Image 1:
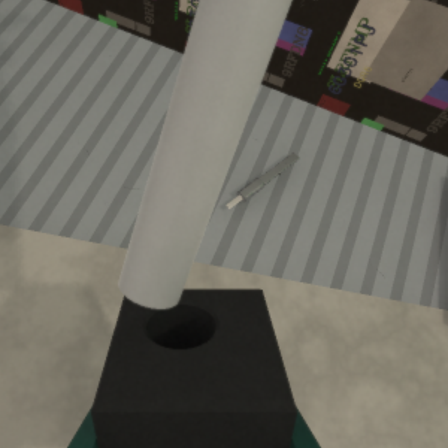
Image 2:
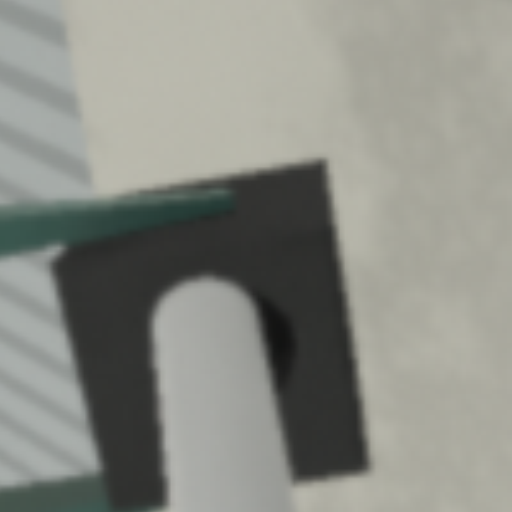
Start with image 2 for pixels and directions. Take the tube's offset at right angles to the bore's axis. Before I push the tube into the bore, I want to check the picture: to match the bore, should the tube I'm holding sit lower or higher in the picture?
lower
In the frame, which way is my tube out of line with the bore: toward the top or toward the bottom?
top
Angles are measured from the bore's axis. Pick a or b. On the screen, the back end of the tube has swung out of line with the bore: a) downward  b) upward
a
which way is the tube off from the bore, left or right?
left
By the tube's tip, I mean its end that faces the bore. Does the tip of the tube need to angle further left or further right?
Further right
